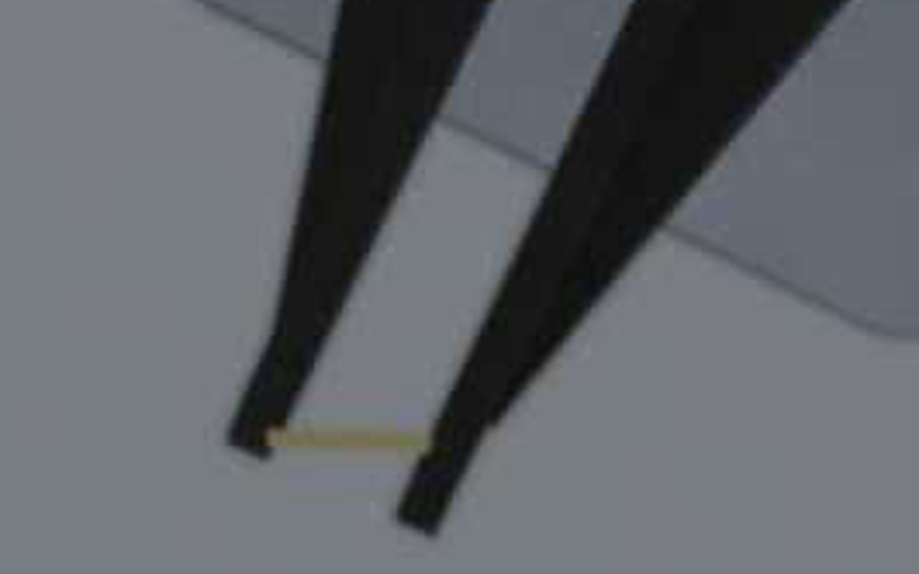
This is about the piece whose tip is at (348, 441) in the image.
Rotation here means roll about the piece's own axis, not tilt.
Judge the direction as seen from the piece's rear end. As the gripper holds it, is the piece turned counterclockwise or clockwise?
clockwise
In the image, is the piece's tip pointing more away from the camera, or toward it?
toward
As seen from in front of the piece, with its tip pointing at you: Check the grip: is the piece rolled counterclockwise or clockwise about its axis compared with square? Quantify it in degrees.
22.4° counterclockwise
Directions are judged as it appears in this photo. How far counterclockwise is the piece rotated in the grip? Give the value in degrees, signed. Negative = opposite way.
22.4
